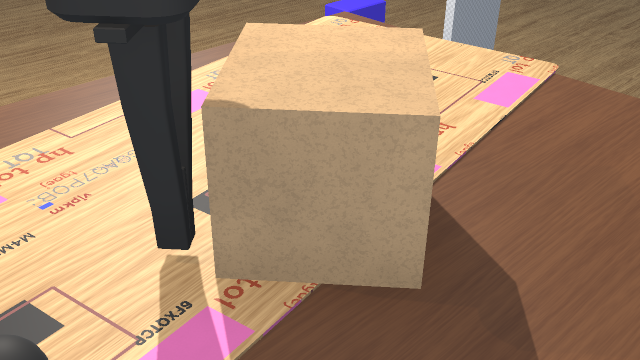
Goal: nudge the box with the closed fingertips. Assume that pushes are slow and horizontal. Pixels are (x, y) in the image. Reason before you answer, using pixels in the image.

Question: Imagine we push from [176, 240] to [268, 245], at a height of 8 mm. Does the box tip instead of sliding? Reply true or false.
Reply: Center of mass: [326, 144]
The push is 8 mm up, and the edge of the base is 60 mm past the center of mass.
Tipping takes table friction over about 7.5, and most tables have less.
Answer: false
